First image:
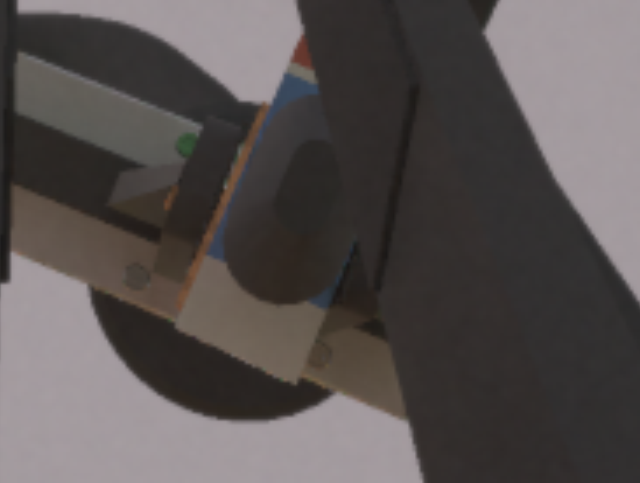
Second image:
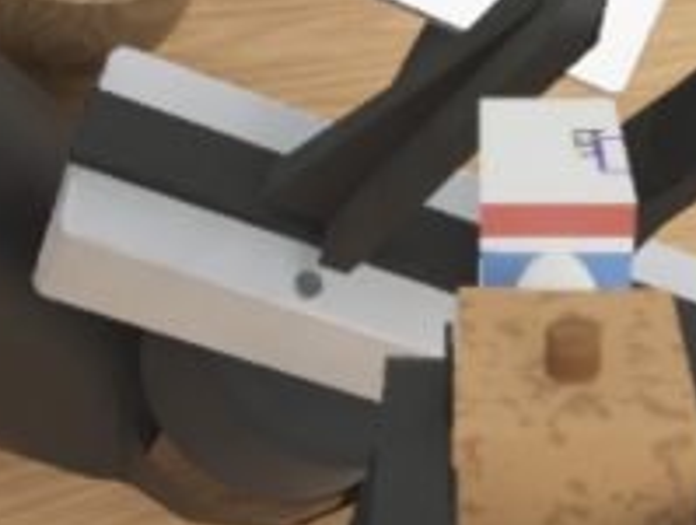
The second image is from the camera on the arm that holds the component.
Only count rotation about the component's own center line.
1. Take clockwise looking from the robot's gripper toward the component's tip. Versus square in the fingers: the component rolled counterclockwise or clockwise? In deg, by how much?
2° counterclockwise
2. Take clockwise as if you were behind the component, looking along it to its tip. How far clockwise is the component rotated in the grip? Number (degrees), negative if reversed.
-2
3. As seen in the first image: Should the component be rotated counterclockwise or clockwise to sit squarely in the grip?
counterclockwise
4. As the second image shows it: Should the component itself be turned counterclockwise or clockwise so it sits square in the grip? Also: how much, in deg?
2° clockwise
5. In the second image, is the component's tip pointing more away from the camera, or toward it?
away
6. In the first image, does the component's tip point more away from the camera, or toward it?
toward
